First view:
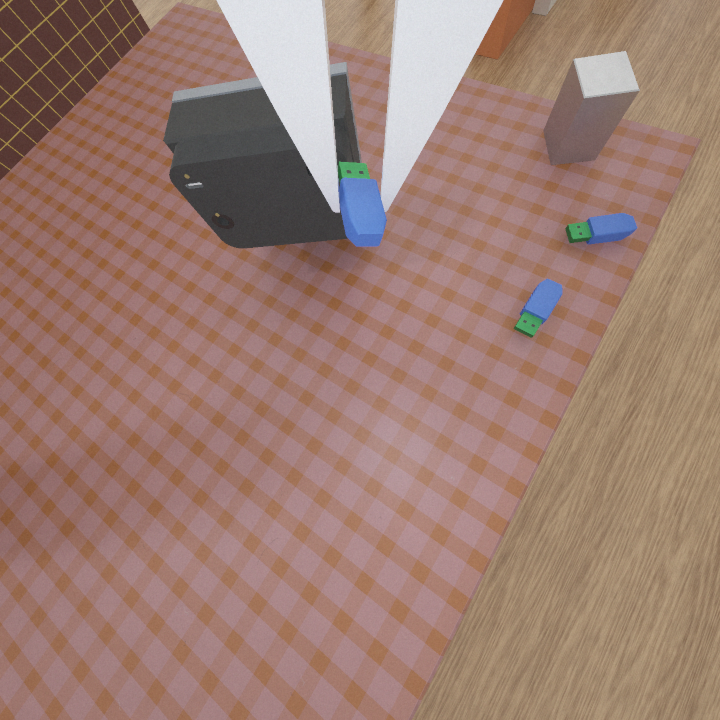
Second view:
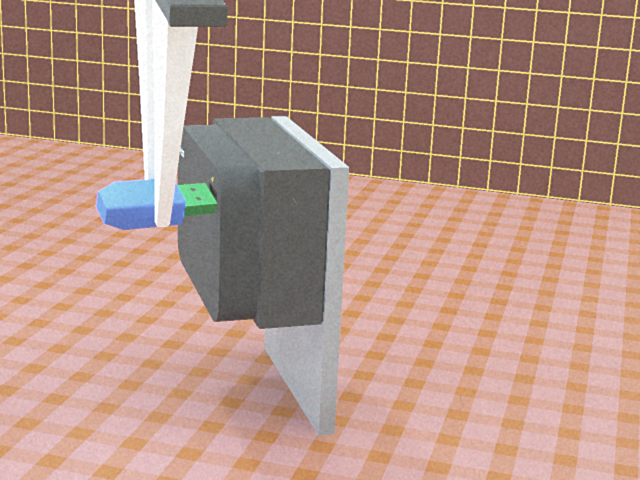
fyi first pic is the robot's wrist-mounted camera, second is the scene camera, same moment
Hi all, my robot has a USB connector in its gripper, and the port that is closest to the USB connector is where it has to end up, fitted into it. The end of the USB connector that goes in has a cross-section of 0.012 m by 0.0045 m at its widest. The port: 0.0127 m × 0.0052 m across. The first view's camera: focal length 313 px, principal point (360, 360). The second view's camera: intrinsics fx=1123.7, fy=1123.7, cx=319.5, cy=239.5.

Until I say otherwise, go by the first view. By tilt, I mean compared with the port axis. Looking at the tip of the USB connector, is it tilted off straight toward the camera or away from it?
Away
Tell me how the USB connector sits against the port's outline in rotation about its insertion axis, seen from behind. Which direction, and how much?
Clockwise, 20 degrees
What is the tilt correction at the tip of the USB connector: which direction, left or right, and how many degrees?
Right, 10°
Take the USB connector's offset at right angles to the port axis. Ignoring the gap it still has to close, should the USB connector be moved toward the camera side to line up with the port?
No
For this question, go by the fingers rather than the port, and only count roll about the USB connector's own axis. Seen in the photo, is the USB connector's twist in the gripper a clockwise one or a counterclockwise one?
It's a clockwise twist.
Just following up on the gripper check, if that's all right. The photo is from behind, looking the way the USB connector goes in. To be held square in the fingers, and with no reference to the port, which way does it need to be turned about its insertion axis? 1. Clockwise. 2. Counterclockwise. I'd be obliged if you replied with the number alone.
2
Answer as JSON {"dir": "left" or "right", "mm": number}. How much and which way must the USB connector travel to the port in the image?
{"dir": "left", "mm": 13}
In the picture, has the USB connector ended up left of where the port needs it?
No
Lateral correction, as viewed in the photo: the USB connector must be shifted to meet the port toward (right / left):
Left
